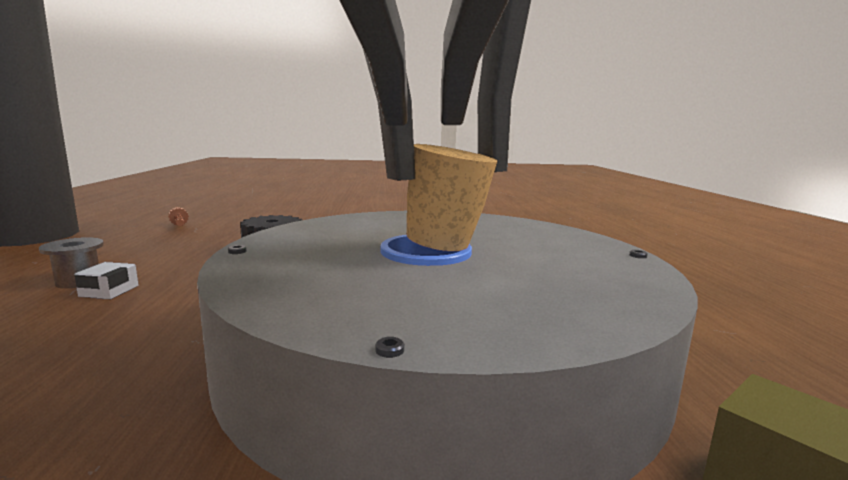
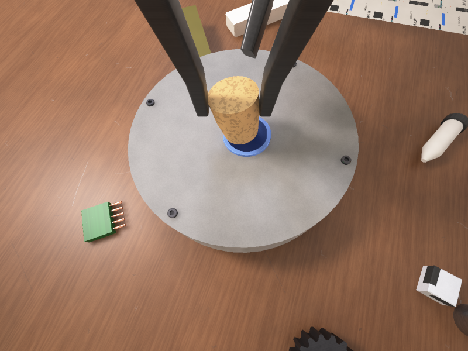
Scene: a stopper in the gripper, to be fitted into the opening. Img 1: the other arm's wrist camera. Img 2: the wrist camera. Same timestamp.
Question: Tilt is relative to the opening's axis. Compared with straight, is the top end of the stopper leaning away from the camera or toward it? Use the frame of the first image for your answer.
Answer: Toward
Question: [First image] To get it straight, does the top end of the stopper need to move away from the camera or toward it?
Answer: Away
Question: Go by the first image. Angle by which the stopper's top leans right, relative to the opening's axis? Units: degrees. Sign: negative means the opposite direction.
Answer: 9
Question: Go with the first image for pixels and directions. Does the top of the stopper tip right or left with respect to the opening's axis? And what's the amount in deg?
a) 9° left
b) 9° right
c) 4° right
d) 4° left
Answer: b
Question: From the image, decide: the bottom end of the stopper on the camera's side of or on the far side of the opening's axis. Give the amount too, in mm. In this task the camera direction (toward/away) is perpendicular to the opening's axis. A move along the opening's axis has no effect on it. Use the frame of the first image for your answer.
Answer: far side, 1 mm
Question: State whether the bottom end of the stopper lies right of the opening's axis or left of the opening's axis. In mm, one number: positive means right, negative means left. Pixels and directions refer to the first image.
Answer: 4
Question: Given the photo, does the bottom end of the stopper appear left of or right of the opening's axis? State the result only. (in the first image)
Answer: right
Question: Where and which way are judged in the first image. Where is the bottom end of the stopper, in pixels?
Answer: (437, 239)
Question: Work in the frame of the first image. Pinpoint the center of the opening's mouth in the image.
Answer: (426, 244)
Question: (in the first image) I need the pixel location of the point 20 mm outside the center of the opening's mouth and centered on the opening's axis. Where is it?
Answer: (427, 194)
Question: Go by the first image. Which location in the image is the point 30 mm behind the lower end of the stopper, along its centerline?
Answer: (452, 164)
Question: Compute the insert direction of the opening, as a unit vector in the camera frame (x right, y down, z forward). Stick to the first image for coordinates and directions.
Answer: [-0.03, 0.97, 0.26]
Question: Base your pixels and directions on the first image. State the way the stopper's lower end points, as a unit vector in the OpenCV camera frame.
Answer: [-0.18, 0.94, 0.29]
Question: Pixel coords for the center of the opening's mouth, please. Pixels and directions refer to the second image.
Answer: (246, 133)
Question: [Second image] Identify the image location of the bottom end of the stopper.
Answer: (241, 130)
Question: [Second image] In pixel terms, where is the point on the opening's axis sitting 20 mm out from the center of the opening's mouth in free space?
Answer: (246, 116)
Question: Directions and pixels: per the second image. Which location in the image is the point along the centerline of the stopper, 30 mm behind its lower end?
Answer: (233, 99)
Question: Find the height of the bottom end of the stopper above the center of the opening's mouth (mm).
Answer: 2 mm
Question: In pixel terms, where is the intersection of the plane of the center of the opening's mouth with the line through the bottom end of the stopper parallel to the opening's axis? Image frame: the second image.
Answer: (241, 132)
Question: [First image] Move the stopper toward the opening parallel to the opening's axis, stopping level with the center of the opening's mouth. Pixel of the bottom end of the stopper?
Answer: (437, 244)
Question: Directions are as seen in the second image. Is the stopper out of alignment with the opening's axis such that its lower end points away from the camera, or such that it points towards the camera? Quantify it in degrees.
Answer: towards, 6°
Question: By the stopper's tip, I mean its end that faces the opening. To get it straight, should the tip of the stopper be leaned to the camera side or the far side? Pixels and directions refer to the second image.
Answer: Lean it 6° to the far side.
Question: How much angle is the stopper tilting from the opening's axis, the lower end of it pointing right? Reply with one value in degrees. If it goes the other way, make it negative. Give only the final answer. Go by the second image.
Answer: 7
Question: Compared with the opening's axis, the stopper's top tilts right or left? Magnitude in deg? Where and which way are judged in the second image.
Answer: left, 7°
